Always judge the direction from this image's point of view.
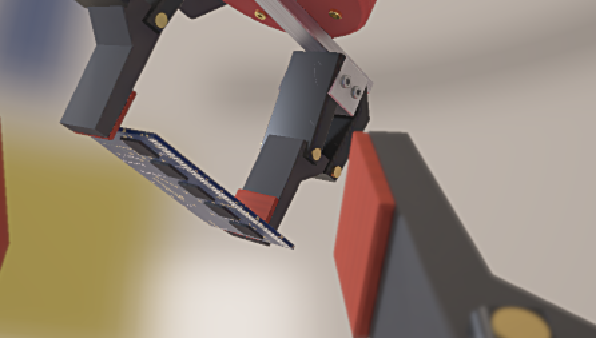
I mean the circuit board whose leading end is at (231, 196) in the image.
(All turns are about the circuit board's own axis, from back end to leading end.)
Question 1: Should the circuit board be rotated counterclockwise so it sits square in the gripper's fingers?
yes

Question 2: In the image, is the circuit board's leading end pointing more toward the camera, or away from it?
toward
